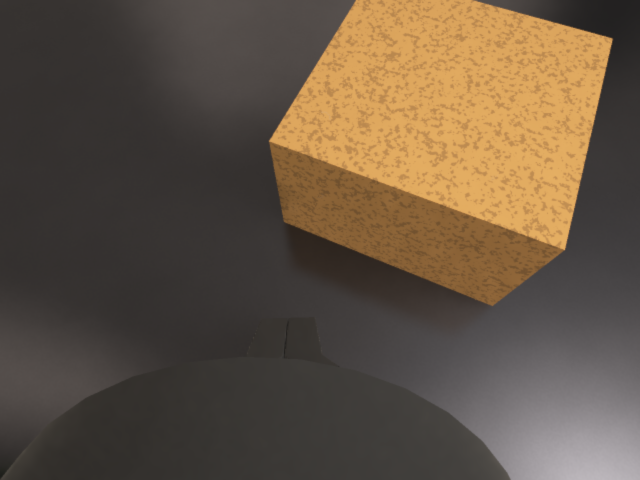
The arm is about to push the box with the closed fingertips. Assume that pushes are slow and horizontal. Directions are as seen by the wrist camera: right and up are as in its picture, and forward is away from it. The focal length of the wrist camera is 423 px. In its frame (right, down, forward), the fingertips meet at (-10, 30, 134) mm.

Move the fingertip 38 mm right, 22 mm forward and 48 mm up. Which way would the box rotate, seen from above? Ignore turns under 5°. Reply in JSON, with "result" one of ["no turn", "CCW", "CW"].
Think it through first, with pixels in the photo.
The push goes from (289, 336) to (397, 191).
In the photo, it goes mostly up.
The center of mass is at (432, 139). Projected to the push's height, it's at (425, 157).
The push's line passes through the center of mass.
Pushing up, through the center of mass, slides it with almost no turn.
Answer: {"result": "no turn"}
